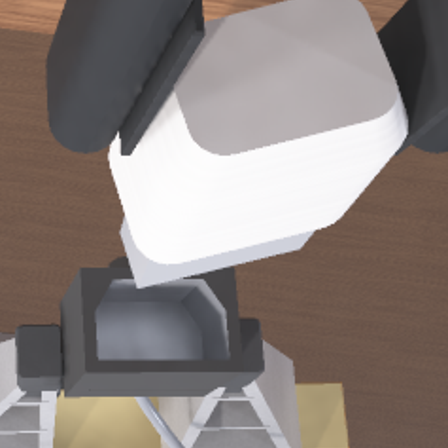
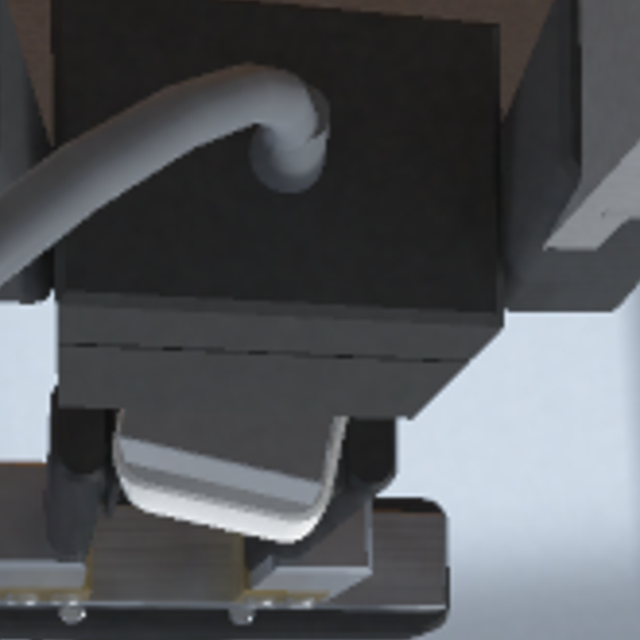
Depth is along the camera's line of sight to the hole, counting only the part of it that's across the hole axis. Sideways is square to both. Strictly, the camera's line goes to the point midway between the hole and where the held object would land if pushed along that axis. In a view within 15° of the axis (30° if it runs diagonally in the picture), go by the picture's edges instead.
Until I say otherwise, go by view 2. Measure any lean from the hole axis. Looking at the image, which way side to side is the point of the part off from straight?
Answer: Left
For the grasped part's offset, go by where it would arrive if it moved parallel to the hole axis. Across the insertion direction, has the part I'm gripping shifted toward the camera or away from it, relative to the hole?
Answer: It has shifted away from the camera.
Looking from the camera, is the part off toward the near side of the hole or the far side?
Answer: Far side
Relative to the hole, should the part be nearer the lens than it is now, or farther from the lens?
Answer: Nearer
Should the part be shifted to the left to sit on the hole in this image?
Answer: Yes
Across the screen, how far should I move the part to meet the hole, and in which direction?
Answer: 3.3 mm to the left
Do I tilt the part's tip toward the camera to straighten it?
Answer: No.
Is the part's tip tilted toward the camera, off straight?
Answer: Yes.
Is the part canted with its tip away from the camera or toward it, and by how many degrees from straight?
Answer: Tip toward the camera, 4°
